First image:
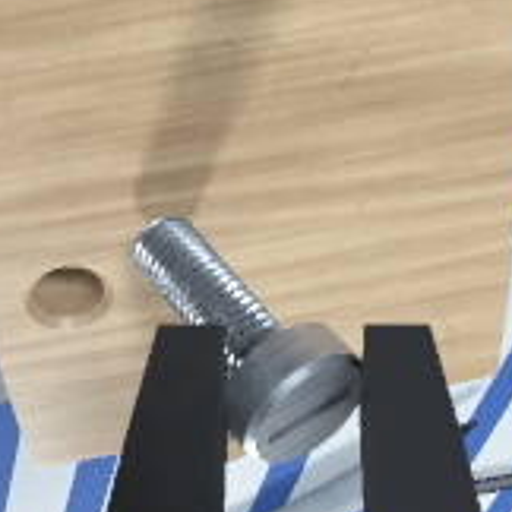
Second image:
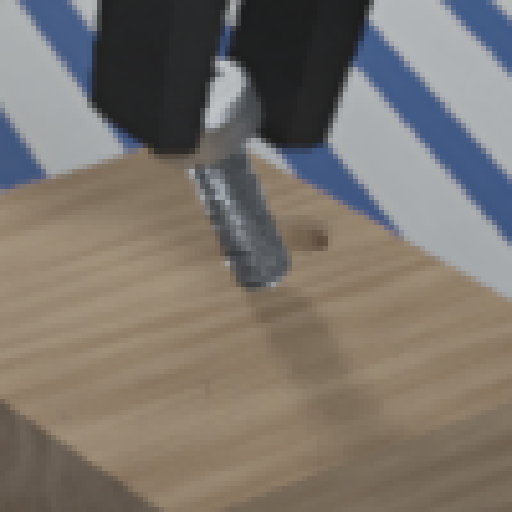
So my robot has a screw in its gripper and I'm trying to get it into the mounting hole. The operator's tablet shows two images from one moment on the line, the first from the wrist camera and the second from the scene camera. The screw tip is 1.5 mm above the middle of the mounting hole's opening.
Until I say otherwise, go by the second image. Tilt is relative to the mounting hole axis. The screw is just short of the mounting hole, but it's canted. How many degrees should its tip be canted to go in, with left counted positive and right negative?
+18°
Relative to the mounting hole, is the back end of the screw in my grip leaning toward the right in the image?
No
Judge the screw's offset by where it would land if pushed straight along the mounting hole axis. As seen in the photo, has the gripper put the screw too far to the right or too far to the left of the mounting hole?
It has put it too far to the left.
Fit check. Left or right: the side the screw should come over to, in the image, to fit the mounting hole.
Right
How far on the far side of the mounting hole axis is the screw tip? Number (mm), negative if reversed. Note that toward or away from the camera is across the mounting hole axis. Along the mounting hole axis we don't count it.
-14
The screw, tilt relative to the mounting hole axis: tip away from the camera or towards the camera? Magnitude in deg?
away, 12°
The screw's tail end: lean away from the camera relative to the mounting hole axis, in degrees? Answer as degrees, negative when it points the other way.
-12
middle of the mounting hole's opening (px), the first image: (69, 298)
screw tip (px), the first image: (160, 240)
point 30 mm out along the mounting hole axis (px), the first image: (99, 502)
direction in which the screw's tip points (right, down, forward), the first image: [-0.57, -0.58, 0.58]
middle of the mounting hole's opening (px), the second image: (295, 234)
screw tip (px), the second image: (263, 271)
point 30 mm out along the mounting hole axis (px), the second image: (299, 27)
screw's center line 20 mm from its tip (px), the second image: (215, 154)
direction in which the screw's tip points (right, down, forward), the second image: [0.34, 0.80, 0.49]
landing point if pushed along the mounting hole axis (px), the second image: (263, 282)
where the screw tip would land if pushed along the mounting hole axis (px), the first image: (158, 231)
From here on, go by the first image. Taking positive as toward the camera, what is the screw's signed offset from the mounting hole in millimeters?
+9 mm
